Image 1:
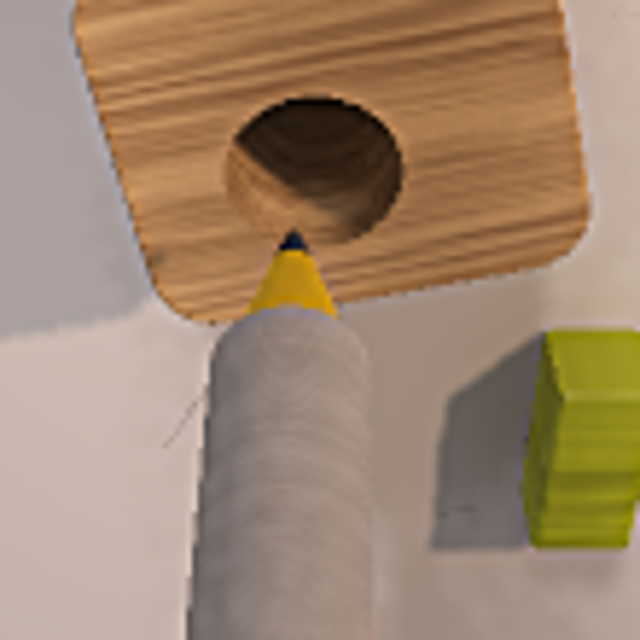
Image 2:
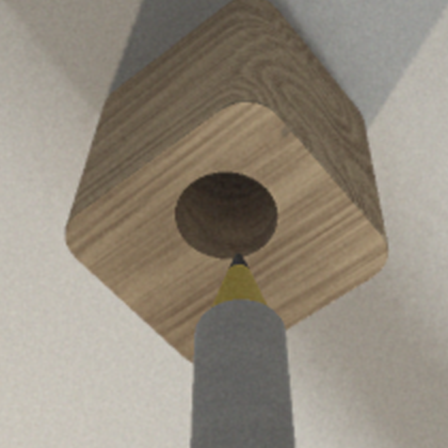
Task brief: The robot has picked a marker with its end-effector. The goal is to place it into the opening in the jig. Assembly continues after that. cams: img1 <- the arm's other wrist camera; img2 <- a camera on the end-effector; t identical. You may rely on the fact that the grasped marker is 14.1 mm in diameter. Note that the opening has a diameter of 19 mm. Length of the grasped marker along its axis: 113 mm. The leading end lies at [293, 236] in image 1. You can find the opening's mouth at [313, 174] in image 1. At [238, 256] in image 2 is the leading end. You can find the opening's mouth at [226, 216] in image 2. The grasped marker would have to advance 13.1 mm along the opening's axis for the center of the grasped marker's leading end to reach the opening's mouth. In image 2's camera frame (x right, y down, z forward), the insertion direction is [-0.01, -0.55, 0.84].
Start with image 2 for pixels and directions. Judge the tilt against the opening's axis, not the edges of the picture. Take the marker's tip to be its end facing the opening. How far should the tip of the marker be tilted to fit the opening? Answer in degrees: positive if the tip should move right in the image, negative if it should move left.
+2°

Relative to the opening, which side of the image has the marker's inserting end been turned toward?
Left

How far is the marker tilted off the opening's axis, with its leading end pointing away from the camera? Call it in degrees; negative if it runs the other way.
0
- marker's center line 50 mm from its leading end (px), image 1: [282, 601]
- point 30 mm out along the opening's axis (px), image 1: [321, 350]
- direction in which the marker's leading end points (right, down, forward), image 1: [0.02, -0.53, 0.85]
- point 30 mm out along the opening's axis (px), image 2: [220, 318]
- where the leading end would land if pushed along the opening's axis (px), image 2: [240, 216]
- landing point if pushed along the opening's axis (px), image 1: [292, 166]

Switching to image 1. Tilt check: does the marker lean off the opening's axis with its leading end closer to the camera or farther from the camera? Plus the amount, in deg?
farther, 1°
